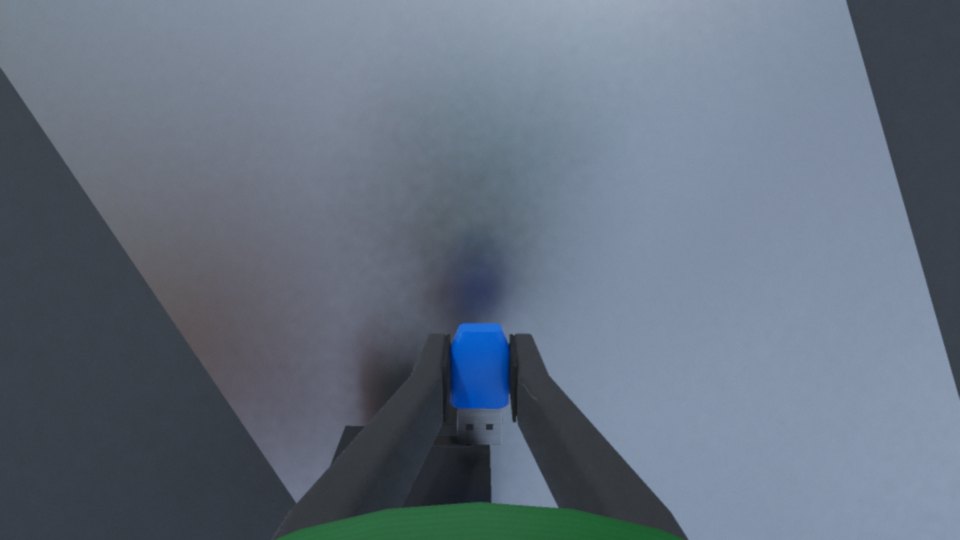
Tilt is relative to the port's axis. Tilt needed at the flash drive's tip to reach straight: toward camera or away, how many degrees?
Toward, 2.1°

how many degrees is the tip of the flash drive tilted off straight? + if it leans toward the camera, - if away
-2.1°

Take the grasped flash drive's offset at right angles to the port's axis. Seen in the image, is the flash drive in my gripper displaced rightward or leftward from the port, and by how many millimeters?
Rightward, 8.4 mm

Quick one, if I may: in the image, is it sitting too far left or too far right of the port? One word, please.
right

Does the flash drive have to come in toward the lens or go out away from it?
out

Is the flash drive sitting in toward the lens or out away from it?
in
